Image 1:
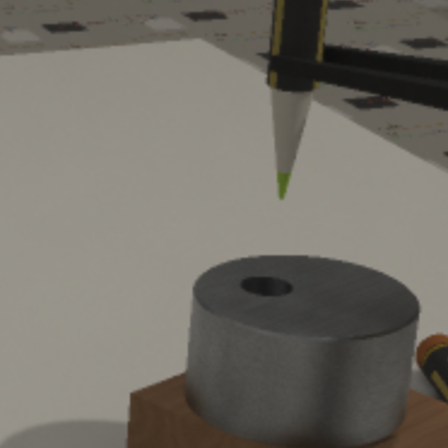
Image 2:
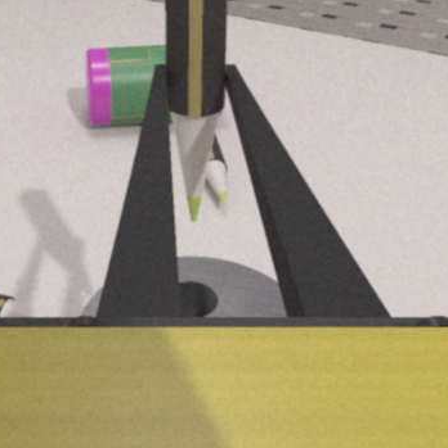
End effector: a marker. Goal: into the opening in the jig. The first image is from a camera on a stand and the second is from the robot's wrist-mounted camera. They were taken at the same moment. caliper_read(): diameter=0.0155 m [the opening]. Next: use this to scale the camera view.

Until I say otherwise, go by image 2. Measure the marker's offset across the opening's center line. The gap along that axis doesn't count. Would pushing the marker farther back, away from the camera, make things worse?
No
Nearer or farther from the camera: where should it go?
farther
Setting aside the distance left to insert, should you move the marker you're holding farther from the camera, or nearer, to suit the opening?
Farther
